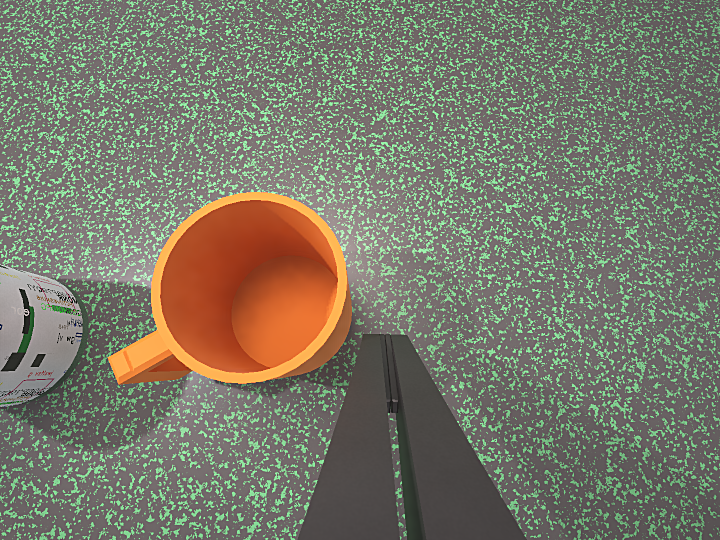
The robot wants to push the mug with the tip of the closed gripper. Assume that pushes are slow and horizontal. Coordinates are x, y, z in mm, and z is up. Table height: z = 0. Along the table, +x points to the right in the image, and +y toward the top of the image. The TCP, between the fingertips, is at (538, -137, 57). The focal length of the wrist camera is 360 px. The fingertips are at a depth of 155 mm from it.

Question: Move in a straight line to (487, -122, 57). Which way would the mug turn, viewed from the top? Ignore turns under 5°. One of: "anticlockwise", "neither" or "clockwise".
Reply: neither
